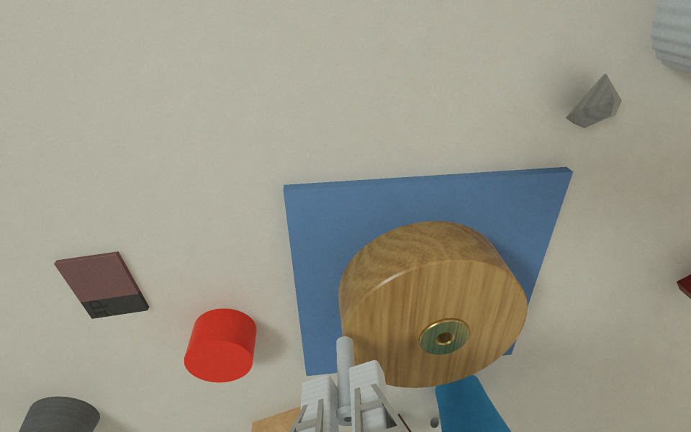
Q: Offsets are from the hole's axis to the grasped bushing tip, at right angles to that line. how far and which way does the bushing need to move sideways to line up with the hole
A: 38.2 mm right
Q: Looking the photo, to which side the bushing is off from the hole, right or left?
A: Left
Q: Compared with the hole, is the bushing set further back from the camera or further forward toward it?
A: Further forward
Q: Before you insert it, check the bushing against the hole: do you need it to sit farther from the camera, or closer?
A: Farther
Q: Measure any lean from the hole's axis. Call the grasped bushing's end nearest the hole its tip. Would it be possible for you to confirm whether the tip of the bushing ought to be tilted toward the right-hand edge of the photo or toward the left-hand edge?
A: It ought to be tilted toward the left-hand edge.
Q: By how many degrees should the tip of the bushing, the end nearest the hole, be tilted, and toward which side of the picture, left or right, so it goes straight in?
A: 3° to the left
